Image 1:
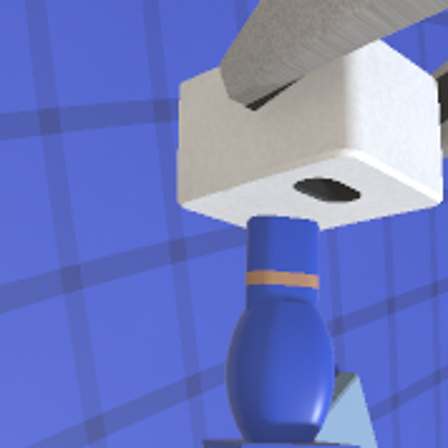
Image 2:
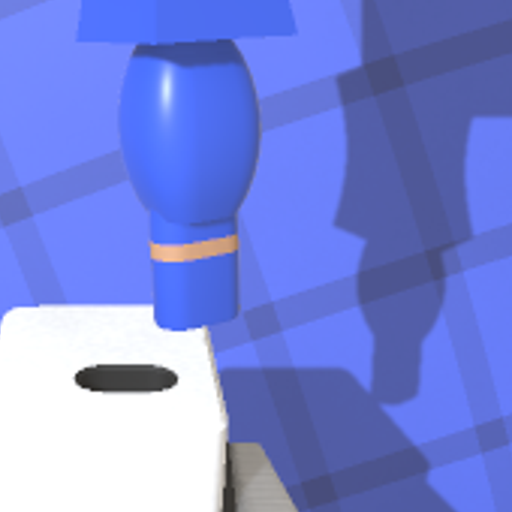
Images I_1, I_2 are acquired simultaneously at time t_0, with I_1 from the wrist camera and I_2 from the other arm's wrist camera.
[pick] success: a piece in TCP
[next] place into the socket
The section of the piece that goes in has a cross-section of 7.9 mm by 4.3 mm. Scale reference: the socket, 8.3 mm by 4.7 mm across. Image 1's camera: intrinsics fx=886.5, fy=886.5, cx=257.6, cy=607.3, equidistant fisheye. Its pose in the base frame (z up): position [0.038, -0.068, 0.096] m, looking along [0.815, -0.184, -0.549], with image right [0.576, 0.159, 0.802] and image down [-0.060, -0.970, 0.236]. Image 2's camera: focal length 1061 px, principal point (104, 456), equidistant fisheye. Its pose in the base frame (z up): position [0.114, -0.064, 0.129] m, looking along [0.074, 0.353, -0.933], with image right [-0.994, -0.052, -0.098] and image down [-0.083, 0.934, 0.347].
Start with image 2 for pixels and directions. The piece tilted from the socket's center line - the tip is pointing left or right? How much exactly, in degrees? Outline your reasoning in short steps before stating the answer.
Tip at (197, 319)
20 mm back along its center line: (187, 84)
If it were straight, that would be at (205, 87)
The difference has a component of 18.1 px left
At about 12.61 px/mm, that's 18.1 / 12.61 = 1.4 mm
Its rear end leans asin(1.4 / 20) = 4° that way, so its tip points right
=> right, 4 degrees
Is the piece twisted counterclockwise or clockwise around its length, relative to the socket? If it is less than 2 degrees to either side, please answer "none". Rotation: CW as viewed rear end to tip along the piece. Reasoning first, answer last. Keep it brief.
Across its tip, its midline runs from (158, 328) to (235, 310)
Matched to the socket, that would run from (152, 321) to (242, 316)
So it's rolled about 28° counterclockwise
=> counterclockwise
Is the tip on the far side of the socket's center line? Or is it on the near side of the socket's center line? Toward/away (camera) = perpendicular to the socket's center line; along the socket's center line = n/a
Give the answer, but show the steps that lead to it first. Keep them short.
Image 2: tip at (197, 319), socket at (126, 378)
Image 1: tip at (283, 220), socket at (327, 190)
Let g be the gap along the axis, d the offset away from image 2's camera, and s the offset to the right in image 2
s ≈ 6.0 mm
In image 2 it looks 5.1 mm out along the axis: 0.9 g + 0.44 d - 0.02 s = 5.1
In image 1 it looks -4.7 mm across the axis (right is positive): -0.84 d - 0.55 s = -4.7
Solving: g = 5.0 mm, d = 1.7 mm
=> far side
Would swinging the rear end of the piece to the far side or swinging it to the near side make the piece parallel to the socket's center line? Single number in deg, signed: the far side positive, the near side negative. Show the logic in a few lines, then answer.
If it were straight, the piece would be seen about 67° from end-on
It's seen about 72° from end-on
Its rear end leans 72 - 67 = 5° to the far side, so its tip points to the near side
=> -5
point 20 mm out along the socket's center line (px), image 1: (329, 363)
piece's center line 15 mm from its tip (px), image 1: (280, 358)
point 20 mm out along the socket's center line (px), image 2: (128, 150)
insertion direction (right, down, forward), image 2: [0.00, 0.86, 0.50]
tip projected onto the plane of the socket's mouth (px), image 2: (195, 371)
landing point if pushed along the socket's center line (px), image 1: (283, 178)
